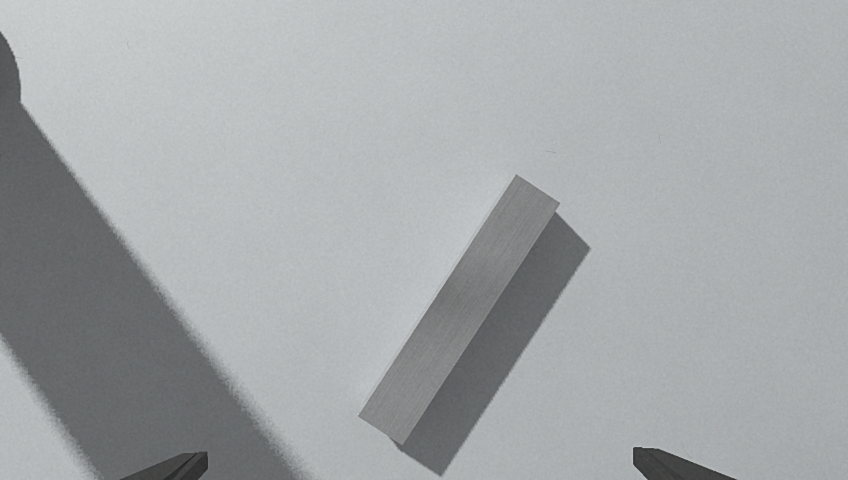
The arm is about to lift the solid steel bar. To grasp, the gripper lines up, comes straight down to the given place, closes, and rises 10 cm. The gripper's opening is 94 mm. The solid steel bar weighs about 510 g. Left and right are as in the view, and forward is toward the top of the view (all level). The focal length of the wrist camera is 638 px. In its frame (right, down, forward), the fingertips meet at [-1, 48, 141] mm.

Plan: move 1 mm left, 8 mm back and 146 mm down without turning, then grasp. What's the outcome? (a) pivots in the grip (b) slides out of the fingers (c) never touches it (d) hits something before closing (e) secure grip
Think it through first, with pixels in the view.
Open fingertips: [314, 366] and [522, 364]
Their height above the table: 13 mm
Way in: clear.
The fingers overlap it by 9 mm from their tips.
Width at the pads: 30 mm
Once gripped, the pads press on it about 35° from head-on.
Weight: about 510 g
Center of mass: [457, 306], 31 mm horizontally from the middle of where it's gripped
That's more twist than the pads can resist.
Answer: a

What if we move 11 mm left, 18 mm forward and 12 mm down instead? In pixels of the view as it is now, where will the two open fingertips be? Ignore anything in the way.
[178, 366] and [568, 362]

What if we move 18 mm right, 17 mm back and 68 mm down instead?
[331, 437] and [617, 435]

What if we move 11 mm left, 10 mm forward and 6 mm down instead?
[170, 410] and [578, 406]

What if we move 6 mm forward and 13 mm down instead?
[225, 416] and [614, 412]

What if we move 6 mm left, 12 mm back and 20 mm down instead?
[209, 478] and [581, 474]

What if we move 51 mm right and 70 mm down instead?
[432, 386] and [715, 383]
